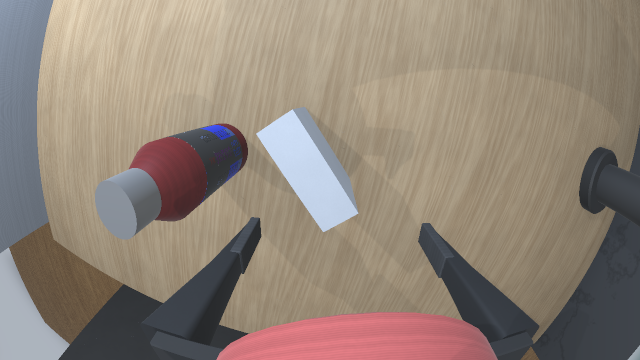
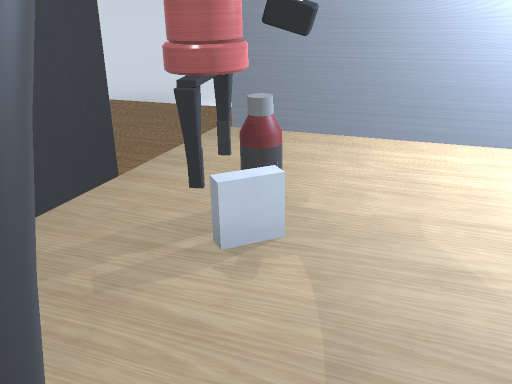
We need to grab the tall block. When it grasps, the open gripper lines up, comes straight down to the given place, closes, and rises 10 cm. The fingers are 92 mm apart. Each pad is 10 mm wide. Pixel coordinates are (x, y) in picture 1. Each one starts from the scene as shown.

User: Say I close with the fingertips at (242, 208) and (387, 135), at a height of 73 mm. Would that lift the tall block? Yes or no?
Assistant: No

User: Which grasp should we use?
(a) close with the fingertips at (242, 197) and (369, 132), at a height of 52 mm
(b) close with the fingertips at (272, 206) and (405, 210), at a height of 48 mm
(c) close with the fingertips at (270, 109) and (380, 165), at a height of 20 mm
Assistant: (a)

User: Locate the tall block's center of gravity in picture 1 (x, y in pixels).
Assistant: (312, 160)

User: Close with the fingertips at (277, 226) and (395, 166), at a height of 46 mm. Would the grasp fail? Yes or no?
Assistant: No

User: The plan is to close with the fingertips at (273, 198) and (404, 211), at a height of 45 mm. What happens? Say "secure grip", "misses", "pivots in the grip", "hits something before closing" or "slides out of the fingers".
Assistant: slides out of the fingers

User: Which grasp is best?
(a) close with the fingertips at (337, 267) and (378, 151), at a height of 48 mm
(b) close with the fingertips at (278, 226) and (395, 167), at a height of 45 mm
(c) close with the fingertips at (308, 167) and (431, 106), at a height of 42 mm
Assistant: (b)

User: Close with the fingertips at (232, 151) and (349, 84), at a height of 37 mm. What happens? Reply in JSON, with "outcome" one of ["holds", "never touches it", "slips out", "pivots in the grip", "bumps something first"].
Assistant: {"outcome": "bumps something first"}
